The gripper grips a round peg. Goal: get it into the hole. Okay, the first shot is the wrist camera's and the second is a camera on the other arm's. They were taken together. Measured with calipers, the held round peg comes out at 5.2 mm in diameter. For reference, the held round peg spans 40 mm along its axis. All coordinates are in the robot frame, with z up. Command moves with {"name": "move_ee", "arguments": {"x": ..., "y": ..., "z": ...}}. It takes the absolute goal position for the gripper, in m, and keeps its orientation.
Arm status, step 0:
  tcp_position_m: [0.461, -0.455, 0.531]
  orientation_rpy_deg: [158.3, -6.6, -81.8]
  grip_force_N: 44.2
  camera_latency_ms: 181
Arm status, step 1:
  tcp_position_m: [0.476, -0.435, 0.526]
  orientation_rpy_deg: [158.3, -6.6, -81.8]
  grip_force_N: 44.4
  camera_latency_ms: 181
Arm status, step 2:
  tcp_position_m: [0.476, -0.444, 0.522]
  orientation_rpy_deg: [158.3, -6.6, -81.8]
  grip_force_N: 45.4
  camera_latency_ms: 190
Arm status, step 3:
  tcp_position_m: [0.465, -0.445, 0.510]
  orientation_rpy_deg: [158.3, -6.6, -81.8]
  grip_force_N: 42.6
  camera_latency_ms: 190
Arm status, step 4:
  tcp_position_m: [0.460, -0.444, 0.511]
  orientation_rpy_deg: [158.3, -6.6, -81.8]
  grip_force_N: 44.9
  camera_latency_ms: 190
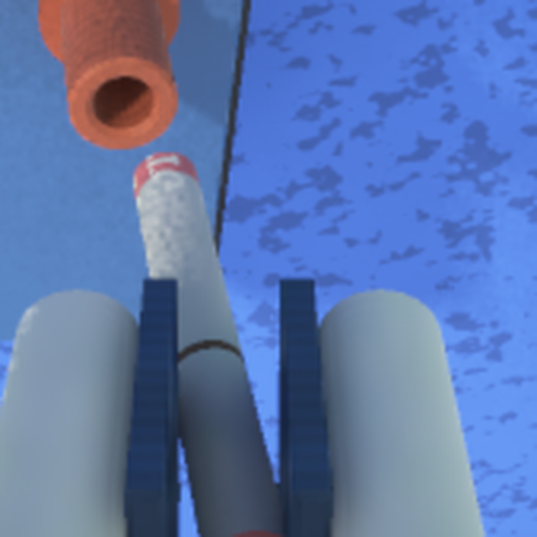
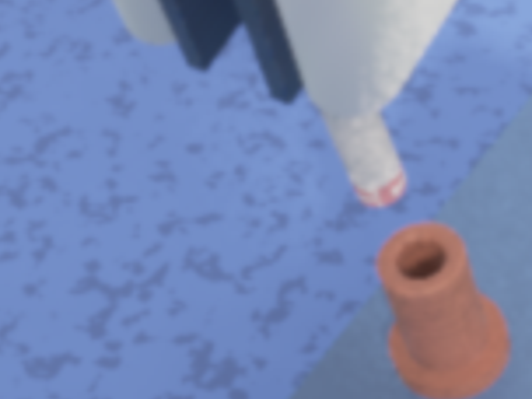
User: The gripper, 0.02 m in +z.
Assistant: {"name": "move_ee", "arguments": {"x": 0.460, "y": -0.444, "z": 0.531}}
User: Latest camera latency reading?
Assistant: 190 ms
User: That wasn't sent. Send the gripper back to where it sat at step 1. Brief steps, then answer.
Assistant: Now at [0.460, -0.444, 0.511]
Move by [0.016, 0.009, 0.015]
x: 0.460 + 0.016 = 0.476
y: -0.444 + 0.009 = -0.435
z: 0.511 + 0.015 = 0.526
Final answer: {"name": "move_ee", "arguments": {"x": 0.476, "y": -0.435, "z": 0.526}}
